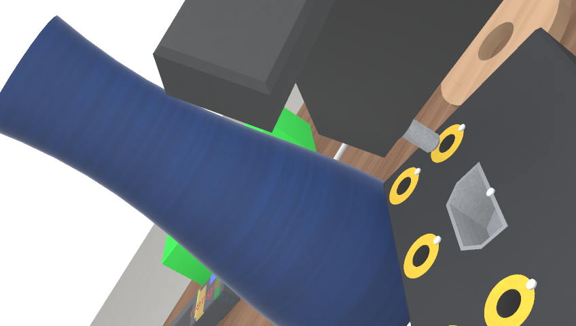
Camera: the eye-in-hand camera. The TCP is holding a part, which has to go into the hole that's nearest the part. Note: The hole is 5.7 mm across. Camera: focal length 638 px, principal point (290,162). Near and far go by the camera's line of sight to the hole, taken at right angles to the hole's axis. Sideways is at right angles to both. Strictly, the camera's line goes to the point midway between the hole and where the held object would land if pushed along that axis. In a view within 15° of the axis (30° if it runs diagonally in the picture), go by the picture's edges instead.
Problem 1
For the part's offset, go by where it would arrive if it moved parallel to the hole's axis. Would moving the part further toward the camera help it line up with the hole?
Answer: Yes
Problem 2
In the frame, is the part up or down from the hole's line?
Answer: It's down from the line in the frame.
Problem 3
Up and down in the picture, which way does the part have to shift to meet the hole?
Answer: Up
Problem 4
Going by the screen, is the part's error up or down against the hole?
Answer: The error is down on the screen.
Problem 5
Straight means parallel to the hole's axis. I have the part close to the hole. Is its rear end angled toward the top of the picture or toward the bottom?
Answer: Bottom
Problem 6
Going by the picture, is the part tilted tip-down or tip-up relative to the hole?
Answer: tip-up
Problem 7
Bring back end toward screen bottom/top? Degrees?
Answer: Toward screen top, 3°
